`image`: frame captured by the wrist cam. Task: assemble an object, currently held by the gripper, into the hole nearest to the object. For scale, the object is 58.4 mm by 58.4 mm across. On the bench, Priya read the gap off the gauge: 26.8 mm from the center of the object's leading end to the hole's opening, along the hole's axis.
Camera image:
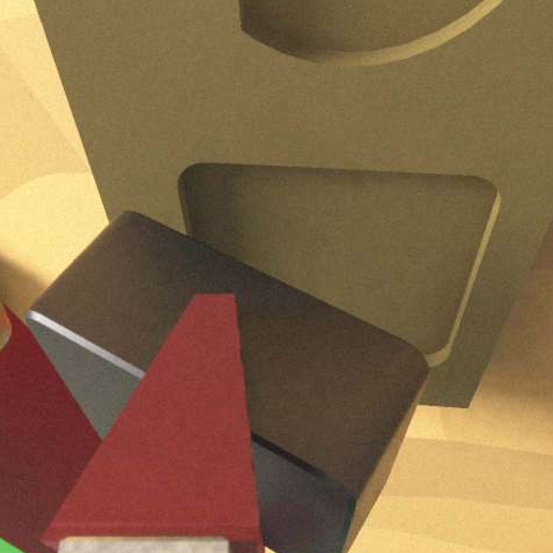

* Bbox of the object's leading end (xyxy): [119, 203, 432, 485]
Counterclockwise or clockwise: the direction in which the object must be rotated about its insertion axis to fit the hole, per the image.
counterclockwise
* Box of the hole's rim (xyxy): [171, 160, 509, 370]
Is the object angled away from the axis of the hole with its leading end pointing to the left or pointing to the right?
Right
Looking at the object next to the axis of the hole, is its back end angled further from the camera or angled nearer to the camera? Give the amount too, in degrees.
5° further
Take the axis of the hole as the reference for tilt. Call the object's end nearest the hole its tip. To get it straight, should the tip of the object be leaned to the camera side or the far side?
Lean it 5° to the far side.
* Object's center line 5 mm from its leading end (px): [256, 384]
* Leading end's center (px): [269, 365]
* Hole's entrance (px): [330, 283]
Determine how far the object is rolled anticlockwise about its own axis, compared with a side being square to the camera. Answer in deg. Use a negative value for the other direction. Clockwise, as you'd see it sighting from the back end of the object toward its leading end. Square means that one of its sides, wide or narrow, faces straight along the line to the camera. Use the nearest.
18
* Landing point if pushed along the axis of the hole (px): [283, 263]
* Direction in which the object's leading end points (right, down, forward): [0.51, -0.76, 0.40]
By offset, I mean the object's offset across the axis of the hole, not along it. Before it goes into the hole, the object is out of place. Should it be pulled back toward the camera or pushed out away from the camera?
Pushed out
